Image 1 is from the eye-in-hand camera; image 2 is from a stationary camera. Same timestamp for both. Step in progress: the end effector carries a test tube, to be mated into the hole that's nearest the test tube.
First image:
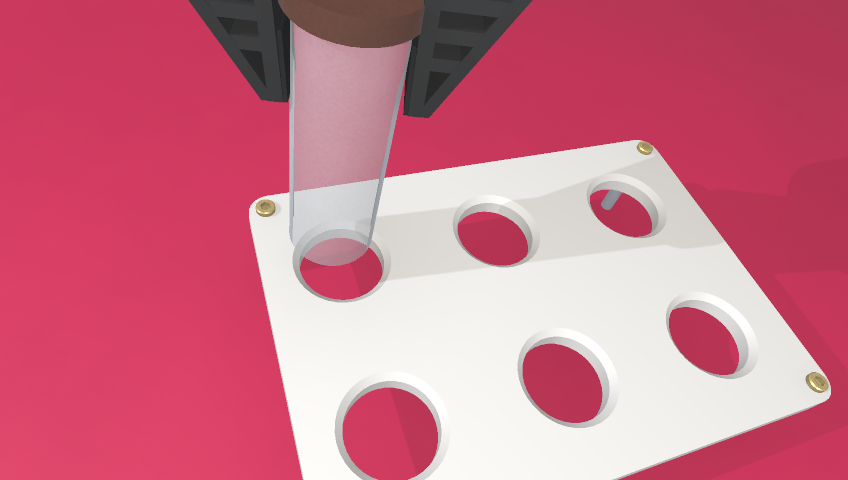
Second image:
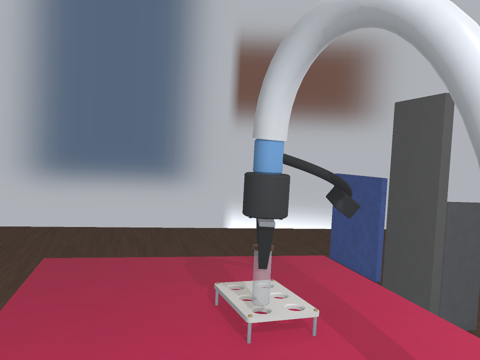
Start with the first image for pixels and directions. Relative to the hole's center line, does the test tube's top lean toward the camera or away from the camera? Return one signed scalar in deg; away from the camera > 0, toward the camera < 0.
0
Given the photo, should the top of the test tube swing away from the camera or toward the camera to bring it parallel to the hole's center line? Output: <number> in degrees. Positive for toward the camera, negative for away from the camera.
0
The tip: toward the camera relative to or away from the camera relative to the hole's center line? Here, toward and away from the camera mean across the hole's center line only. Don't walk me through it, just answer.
away
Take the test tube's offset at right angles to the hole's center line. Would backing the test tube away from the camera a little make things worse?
Yes
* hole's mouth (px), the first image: (342, 259)
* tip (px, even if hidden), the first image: (331, 233)
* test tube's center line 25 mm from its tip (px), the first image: (337, 176)
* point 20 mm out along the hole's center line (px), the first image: (345, 220)
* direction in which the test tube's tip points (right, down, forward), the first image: [-0.18, 0.58, 0.79]
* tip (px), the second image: (260, 303)
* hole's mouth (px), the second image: (261, 310)
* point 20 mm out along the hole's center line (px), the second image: (261, 296)
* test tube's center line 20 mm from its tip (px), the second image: (261, 288)
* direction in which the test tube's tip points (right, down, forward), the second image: [-0.05, 1.00, 0.02]
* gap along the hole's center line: 11.0 mm
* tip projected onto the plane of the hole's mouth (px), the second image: (260, 311)
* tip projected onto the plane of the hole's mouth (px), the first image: (330, 254)
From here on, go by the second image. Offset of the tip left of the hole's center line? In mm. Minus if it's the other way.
1.2
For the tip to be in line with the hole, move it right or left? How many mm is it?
1.2 mm right
